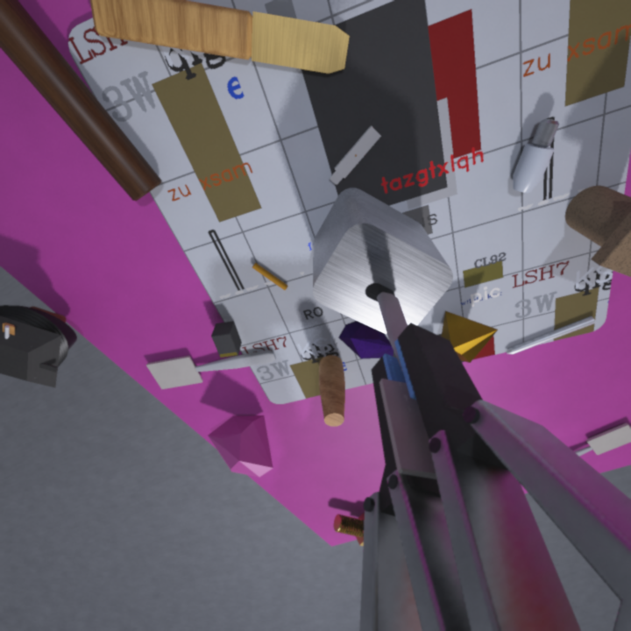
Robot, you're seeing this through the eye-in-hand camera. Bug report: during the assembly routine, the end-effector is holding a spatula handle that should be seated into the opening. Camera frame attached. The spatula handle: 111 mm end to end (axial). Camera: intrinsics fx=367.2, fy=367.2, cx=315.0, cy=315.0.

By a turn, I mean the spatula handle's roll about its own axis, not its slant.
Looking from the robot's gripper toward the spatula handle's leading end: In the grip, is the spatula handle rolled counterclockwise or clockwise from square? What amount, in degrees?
counterclockwise, 13.1 degrees
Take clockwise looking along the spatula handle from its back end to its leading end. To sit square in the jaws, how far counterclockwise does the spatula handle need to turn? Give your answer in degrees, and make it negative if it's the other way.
-13.1
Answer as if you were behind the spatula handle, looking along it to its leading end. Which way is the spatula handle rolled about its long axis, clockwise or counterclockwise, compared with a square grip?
counterclockwise
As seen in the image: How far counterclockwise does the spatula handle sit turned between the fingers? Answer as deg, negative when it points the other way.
13.1
